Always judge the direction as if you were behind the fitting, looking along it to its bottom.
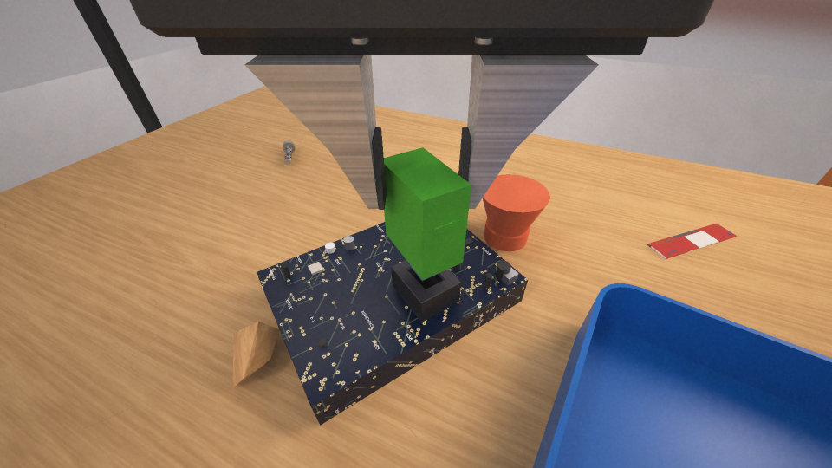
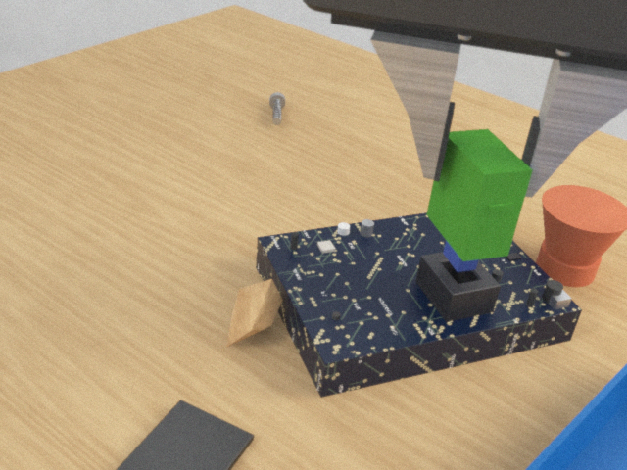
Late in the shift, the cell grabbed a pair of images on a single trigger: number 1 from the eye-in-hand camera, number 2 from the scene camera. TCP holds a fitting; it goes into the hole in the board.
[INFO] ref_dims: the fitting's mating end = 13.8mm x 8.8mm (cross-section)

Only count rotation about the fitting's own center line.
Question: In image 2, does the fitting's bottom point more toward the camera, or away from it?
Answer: Away
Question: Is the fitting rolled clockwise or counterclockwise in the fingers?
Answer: Counterclockwise
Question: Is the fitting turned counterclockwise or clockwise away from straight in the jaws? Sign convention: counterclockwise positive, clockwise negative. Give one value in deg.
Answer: 31
